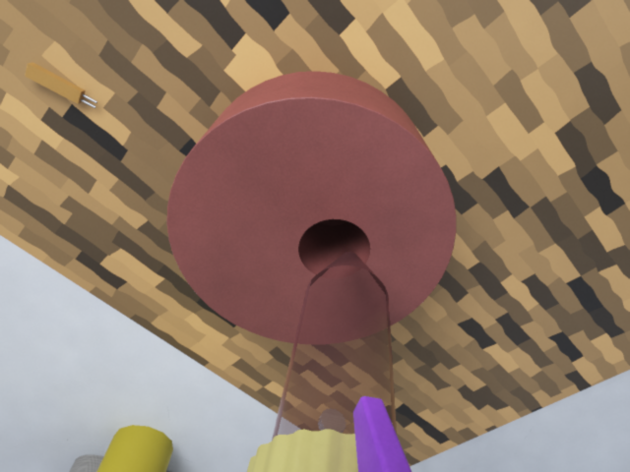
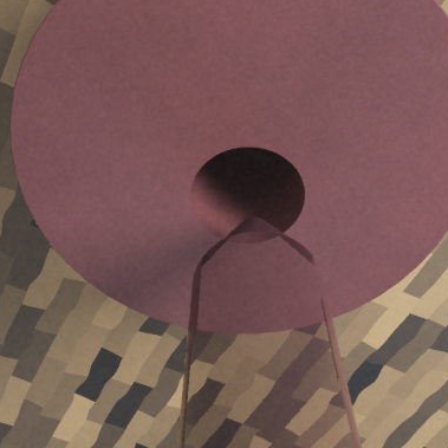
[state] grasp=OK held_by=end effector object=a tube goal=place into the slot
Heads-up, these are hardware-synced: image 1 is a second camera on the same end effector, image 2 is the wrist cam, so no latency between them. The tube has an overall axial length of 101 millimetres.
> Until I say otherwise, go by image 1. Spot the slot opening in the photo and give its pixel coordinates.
(334, 250)
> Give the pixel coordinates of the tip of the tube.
(349, 259)
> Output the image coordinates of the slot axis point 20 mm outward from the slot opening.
(334, 280)
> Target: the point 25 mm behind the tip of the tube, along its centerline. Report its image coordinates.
(346, 299)
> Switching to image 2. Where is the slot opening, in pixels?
(247, 197)
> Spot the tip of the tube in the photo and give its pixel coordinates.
(253, 229)
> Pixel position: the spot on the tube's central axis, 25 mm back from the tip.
(257, 286)
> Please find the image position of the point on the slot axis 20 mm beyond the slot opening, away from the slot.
(249, 244)
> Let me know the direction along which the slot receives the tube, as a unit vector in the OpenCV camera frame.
[-0.01, -0.50, 0.87]
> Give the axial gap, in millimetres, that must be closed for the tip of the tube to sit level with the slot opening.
5.5 mm
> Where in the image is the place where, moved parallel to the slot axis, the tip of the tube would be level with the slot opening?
(253, 217)
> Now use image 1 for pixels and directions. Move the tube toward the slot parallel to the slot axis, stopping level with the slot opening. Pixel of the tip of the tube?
(349, 251)
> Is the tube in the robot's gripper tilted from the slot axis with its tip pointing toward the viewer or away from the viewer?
away
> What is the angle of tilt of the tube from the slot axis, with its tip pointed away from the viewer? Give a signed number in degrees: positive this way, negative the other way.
2
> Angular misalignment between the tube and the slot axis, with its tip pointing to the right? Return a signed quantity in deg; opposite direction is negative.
5
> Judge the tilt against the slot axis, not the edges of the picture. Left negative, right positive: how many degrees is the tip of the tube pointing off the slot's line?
5°
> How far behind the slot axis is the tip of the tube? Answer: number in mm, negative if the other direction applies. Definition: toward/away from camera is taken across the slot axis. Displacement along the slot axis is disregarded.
1.0
